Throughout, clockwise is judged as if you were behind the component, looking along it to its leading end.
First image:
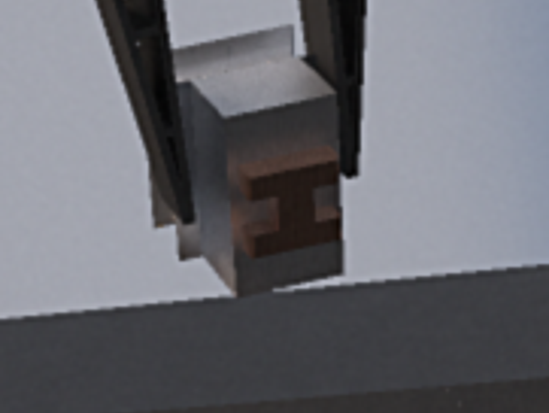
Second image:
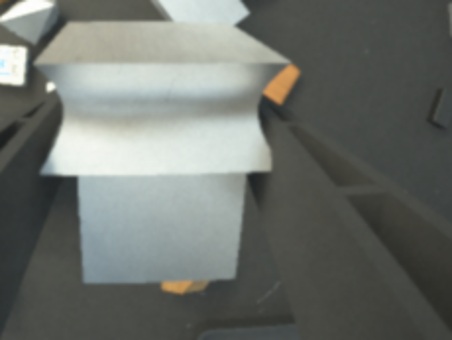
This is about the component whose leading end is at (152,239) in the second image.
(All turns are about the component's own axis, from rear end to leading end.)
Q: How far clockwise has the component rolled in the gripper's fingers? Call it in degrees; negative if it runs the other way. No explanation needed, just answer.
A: -4
